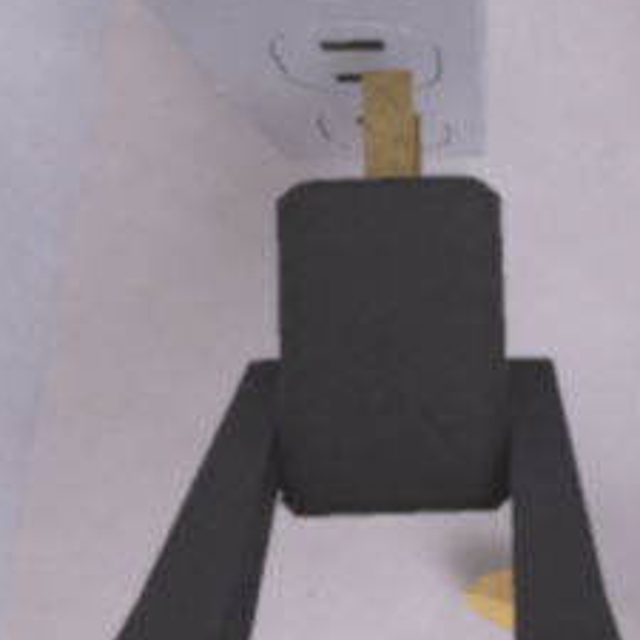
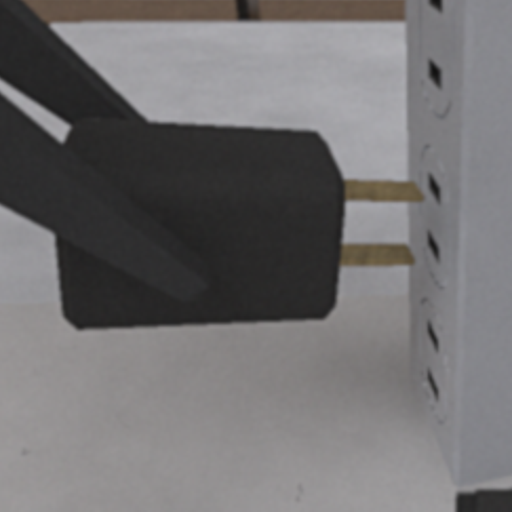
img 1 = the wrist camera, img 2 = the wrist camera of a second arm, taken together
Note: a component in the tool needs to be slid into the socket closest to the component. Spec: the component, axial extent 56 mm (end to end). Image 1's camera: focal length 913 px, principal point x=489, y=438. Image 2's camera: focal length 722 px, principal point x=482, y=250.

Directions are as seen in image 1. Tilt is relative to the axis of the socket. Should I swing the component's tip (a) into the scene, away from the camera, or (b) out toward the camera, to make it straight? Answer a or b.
b

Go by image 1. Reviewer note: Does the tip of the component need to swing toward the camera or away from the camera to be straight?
The tip needs to swing 8° toward the camera.

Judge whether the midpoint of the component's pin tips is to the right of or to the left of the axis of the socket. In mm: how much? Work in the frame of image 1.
4.5 mm right

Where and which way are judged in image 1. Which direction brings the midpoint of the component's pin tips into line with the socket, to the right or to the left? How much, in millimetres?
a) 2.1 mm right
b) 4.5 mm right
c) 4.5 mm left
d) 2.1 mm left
c

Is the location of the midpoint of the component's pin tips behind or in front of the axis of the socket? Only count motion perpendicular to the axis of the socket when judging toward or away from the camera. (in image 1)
In front

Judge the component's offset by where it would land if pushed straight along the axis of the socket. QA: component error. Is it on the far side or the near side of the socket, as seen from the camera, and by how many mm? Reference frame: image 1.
Near side, 2.2 mm

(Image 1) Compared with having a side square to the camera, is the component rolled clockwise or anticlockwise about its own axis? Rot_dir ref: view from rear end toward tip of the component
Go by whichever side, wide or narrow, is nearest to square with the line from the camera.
Anticlockwise
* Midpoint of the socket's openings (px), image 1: x=359, y=62
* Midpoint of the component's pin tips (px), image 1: x=393, y=94
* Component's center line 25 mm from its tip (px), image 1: x=397, y=277
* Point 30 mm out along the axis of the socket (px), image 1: x=364, y=286
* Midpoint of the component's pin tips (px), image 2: x=415, y=223
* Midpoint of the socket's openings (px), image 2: x=433, y=217
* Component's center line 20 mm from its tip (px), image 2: x=305, y=222
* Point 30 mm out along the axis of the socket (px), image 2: x=272, y=235
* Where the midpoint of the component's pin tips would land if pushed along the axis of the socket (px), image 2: x=440, y=220
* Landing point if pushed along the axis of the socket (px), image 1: x=392, y=58
